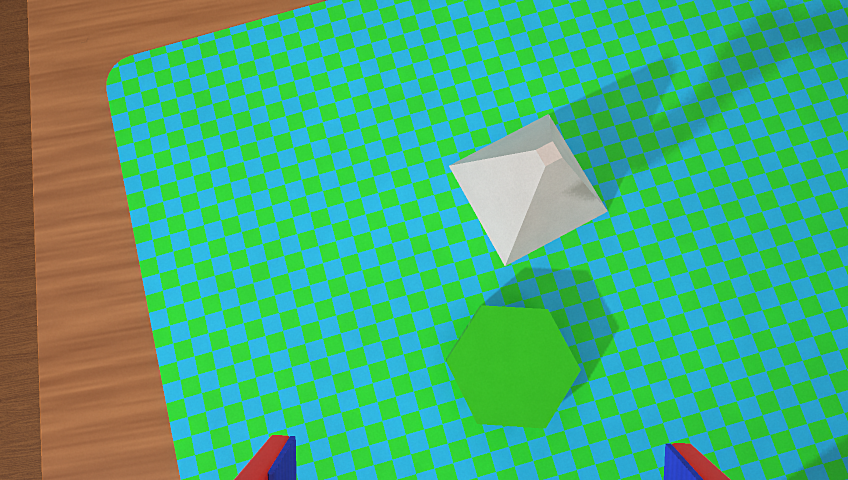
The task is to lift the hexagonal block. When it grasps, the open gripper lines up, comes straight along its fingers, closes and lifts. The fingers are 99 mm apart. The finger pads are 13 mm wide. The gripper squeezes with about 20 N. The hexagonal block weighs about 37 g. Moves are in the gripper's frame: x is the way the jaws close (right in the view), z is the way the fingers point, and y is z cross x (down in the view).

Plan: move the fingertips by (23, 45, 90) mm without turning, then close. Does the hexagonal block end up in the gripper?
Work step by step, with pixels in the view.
Open fingertips: (403, 450) and (624, 455)
Their height above the table: 6 mm
Way in: clear.
Between the pads: nothing. They close 7 mm to the side of it.
Answer: No.

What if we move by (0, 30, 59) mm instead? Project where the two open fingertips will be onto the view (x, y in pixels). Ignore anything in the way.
(340, 451) and (594, 457)

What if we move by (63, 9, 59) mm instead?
(502, 403) and (765, 408)
